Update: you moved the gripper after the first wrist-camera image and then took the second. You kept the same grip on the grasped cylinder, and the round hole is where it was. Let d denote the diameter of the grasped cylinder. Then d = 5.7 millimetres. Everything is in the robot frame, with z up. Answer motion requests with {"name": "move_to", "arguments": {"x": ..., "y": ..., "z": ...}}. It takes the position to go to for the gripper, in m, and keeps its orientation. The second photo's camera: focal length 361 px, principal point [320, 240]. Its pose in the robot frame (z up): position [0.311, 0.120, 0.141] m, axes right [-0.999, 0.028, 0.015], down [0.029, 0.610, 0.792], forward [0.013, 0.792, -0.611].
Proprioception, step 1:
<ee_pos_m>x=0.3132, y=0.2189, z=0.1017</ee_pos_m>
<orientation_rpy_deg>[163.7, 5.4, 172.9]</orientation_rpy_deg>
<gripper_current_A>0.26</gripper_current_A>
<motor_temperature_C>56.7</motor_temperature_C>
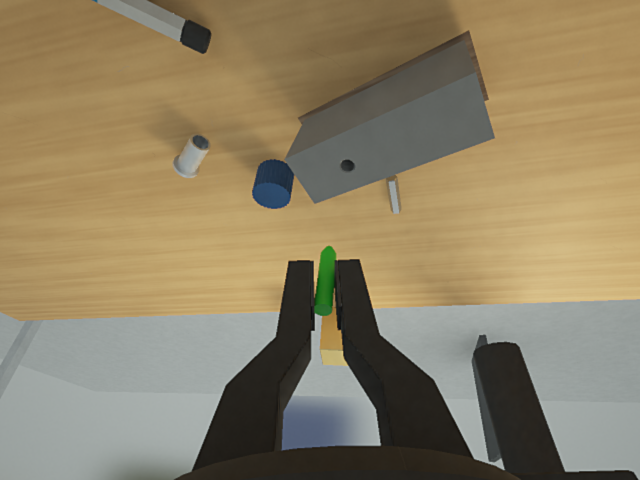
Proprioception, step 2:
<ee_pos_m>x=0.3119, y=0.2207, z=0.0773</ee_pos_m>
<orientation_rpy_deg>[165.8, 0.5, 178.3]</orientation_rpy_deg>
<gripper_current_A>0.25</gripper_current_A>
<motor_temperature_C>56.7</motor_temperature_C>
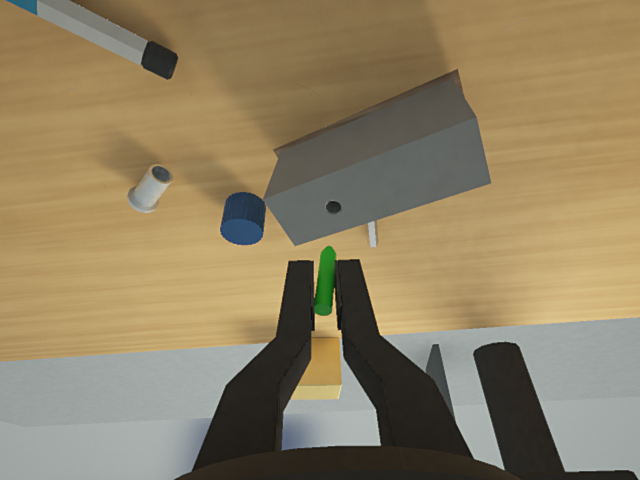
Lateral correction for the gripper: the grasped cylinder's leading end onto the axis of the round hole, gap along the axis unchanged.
{"name": "move_to", "arguments": {"x": 0.3117, "y": 0.2183, "z": 0.0768}}
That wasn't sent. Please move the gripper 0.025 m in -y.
{"name": "move_to", "arguments": {"x": 0.3119, "y": 0.1957, "z": 0.0773}}
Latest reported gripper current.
0.25 A
